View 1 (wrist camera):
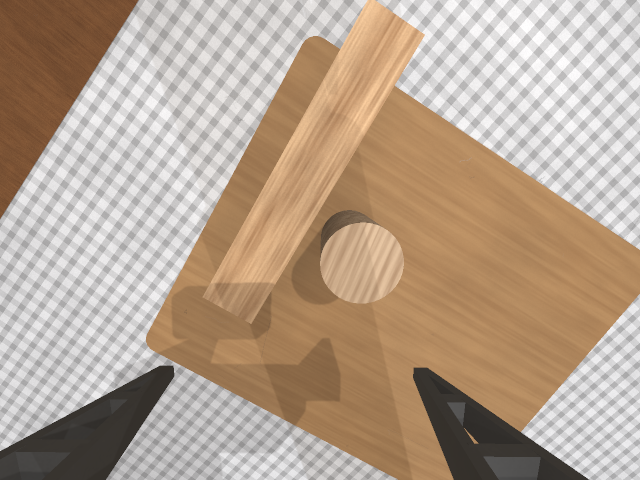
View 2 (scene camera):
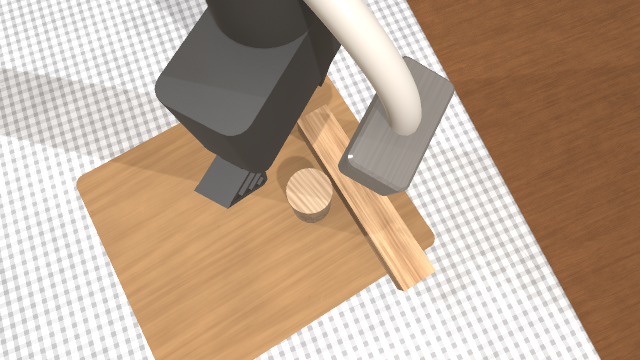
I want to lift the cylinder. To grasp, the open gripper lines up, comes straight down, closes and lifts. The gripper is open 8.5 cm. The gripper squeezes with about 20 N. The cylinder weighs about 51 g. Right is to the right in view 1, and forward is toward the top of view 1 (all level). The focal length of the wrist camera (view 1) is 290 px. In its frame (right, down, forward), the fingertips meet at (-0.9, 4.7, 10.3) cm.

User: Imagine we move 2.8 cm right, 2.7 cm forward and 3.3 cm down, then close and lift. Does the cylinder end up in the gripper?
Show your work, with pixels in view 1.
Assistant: Open fingertips: (266, 270) and (456, 272)
Their height above the table: 7.7 cm
Way in: clear.
Between the pads: nothing. They close 0.8 cm short of it.
Answer: No

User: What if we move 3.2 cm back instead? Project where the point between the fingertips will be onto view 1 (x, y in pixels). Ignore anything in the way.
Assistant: (294, 448)

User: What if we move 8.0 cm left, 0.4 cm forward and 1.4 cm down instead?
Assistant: (97, 340)

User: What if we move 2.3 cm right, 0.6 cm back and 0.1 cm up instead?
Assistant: (358, 389)

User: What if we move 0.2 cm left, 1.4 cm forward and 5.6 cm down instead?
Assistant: (299, 283)
